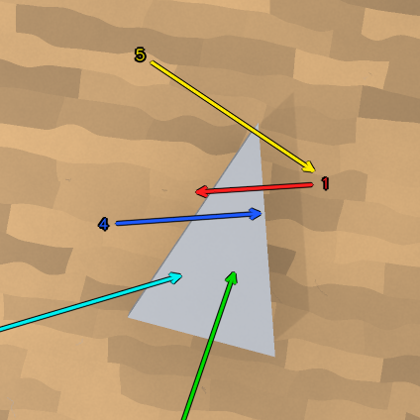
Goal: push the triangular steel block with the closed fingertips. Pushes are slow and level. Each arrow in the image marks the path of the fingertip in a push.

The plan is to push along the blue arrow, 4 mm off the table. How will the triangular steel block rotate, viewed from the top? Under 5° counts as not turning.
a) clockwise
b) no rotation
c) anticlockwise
a
